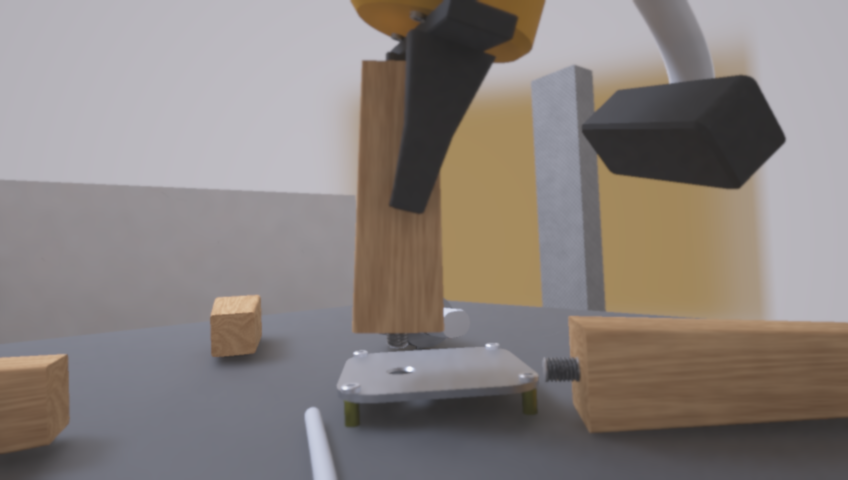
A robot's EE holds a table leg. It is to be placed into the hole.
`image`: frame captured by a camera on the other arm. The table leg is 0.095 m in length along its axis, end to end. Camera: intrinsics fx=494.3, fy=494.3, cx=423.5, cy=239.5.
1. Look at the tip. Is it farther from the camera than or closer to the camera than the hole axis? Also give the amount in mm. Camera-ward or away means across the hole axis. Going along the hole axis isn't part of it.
closer, 8 mm

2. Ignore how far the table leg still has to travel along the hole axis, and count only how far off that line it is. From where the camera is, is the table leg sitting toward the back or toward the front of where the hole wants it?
front

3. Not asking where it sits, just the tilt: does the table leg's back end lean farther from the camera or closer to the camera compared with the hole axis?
closer

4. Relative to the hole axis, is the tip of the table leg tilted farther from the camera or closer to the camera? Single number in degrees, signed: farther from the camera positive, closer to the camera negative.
+14.6

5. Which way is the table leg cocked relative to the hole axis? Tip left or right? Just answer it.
left

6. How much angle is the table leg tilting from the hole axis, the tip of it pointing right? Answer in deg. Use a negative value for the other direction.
-2.6
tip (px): [397, 343]
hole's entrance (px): [400, 370]
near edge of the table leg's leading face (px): [397, 348]
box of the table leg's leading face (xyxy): [386, 339, 408, 348]
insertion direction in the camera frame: [0.04, 1.00, -0.03]
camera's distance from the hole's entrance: 19.2 cm
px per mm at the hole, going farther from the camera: 0.6
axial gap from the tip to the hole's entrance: 11 mm
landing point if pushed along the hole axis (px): [398, 375]
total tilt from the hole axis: 14.8°
